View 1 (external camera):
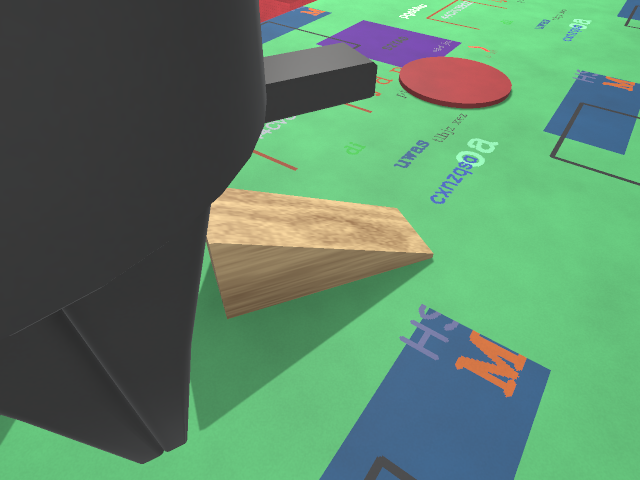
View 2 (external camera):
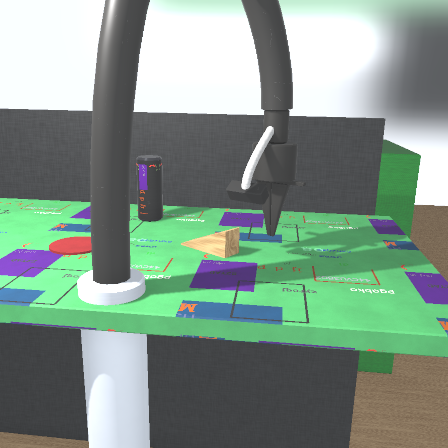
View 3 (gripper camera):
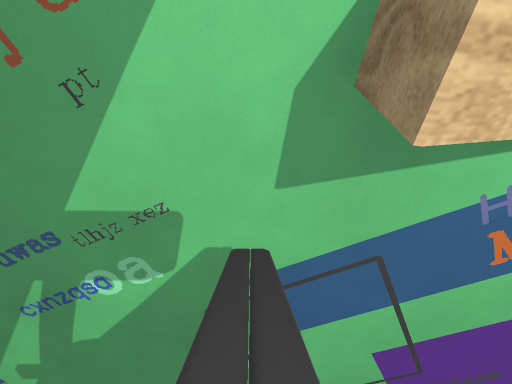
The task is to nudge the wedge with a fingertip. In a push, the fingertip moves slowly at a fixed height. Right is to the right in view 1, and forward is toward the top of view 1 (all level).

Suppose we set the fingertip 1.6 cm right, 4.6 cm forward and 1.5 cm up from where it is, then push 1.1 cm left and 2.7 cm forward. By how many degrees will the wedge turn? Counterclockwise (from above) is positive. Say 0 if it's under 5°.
-12
